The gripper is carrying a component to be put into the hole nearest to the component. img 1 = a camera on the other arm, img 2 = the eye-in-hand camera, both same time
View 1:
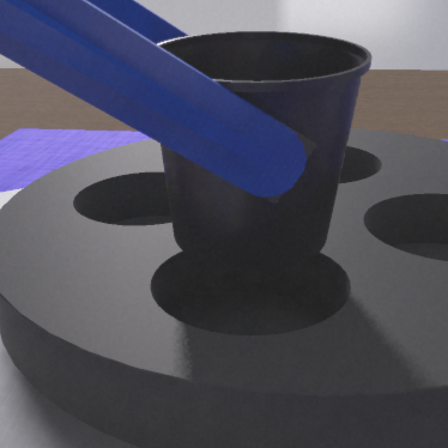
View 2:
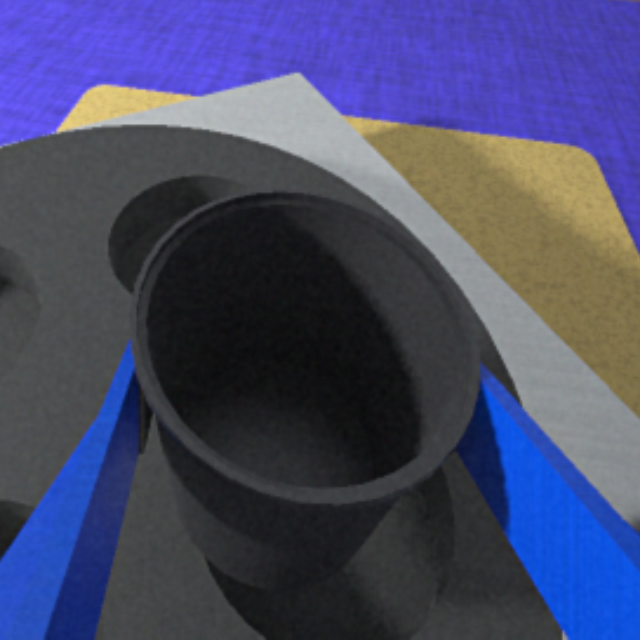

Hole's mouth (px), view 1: [249, 280]
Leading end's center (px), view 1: [249, 231]
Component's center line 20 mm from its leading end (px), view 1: [251, 165]
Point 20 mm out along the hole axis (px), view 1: [249, 213]
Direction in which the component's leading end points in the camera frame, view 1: [0.02, 0.85, 0.53]
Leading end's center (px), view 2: [272, 457]
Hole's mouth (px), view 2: [320, 485]
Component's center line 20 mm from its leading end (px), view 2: [282, 404]
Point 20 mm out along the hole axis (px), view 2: [329, 439]
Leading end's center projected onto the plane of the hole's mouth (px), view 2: [270, 478]
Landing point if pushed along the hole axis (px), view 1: [249, 262]

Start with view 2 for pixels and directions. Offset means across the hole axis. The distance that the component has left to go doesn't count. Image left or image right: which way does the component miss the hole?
Image left

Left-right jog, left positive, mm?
-10.6 mm

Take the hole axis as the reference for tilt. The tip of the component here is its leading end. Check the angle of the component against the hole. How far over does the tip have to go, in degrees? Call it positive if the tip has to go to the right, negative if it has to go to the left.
+3°

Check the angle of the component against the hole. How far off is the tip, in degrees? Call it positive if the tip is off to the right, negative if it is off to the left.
-3°

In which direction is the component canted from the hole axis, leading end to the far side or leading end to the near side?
Near side

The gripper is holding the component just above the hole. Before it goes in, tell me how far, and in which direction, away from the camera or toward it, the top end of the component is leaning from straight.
2 degrees, away from the camera

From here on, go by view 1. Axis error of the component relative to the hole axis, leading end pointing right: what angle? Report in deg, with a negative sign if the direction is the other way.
-1
